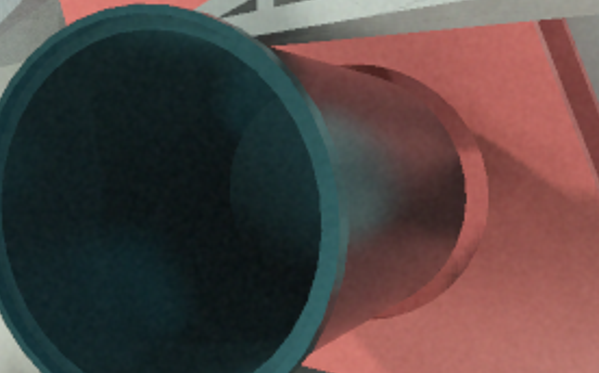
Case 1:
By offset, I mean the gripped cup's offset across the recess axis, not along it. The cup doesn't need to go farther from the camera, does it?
Yes, it does.

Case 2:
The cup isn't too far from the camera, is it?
No, it isn't.
